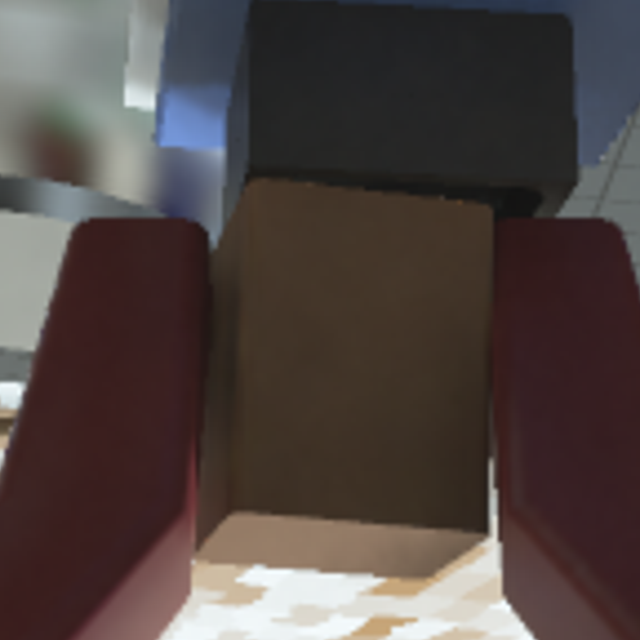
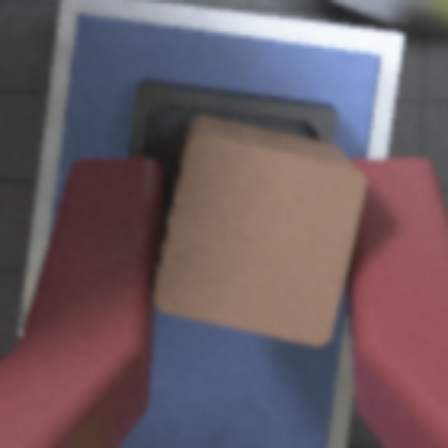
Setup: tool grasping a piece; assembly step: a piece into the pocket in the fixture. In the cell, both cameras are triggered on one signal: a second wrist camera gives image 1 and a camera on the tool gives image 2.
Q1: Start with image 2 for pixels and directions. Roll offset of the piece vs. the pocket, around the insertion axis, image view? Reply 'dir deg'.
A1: cw 5.2
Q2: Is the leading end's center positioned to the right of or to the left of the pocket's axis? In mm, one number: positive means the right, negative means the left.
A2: 3.0
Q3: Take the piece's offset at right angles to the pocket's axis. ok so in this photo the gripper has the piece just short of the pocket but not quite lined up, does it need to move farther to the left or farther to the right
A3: farther to the left
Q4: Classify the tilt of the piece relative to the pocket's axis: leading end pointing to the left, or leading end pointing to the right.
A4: left
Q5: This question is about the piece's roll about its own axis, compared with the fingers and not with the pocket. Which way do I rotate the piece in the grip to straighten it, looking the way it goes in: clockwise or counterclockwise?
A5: counterclockwise
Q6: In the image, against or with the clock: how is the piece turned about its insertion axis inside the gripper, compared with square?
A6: with the clock
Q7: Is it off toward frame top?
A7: No
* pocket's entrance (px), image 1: (389, 229)
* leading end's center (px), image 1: (347, 231)
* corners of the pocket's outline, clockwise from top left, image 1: (269, 174), (551, 188), (495, 276), (243, 266)
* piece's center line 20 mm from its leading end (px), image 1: (336, 515)
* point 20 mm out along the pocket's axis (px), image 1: (392, 511)
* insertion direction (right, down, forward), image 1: [0.00, -0.92, 0.40]
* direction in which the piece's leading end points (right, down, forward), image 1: [0.04, -0.92, 0.40]
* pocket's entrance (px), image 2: (224, 197)
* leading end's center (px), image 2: (251, 205)
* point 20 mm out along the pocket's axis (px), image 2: (220, 226)
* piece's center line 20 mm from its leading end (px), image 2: (259, 237)
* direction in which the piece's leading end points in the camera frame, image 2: [-0.04, -0.05, 1.00]
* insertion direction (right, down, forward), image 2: [0.00, -0.05, 1.00]
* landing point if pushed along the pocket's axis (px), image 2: (251, 205)
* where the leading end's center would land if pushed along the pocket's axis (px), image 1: (347, 225)
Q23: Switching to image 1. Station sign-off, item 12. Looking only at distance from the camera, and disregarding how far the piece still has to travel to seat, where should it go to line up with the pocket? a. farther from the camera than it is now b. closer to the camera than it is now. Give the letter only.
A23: a
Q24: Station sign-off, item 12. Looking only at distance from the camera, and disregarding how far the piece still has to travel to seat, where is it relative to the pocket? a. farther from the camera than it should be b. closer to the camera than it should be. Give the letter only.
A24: b
